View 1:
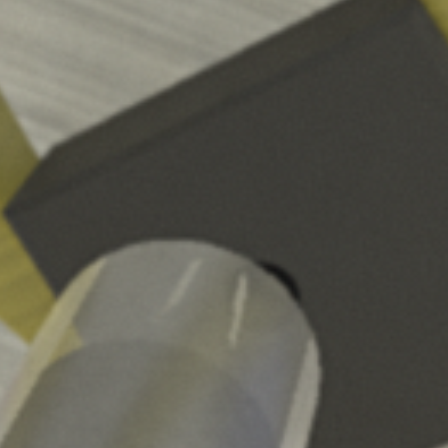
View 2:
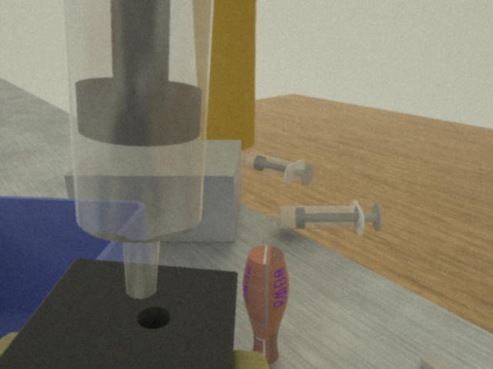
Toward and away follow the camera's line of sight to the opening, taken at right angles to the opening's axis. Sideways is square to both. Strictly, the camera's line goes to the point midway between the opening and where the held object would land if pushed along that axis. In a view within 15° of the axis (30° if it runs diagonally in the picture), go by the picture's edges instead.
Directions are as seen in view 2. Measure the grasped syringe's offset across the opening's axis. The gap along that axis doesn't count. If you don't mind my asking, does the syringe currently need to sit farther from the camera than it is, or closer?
farther
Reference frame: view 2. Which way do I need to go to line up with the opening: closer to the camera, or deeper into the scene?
Deeper into the scene.
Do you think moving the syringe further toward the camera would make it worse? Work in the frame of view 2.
Yes
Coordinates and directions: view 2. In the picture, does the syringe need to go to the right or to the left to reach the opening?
It needs to go to the right.
